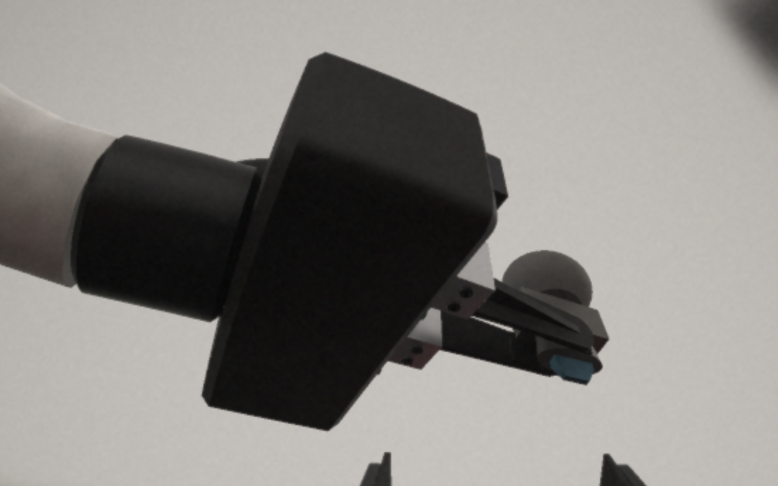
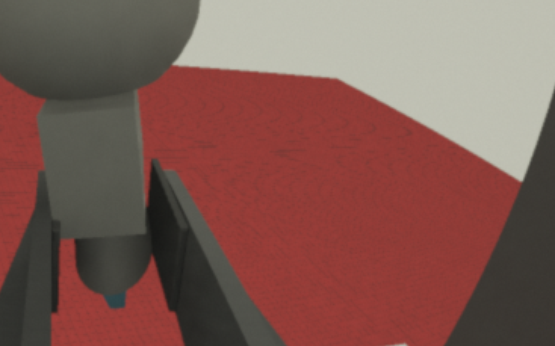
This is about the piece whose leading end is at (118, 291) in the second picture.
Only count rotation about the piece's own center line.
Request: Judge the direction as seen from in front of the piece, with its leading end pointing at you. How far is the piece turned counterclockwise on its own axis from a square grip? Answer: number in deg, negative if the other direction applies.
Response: 7.8
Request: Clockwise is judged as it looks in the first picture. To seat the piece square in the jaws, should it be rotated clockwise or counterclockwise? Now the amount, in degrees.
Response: Clockwise, 7.8°
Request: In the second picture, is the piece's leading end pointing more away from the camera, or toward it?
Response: Away
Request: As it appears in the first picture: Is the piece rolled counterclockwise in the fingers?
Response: Yes
